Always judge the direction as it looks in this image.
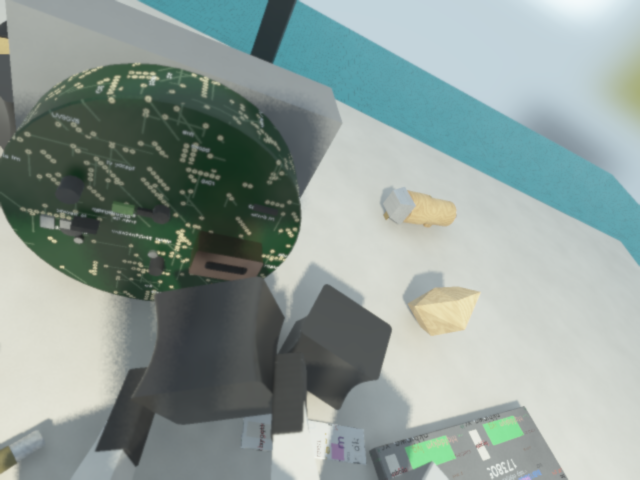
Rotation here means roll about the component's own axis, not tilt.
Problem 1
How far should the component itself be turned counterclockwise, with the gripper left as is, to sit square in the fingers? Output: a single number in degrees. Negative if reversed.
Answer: -6
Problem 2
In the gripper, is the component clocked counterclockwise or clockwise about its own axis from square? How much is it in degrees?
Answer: 6° counterclockwise
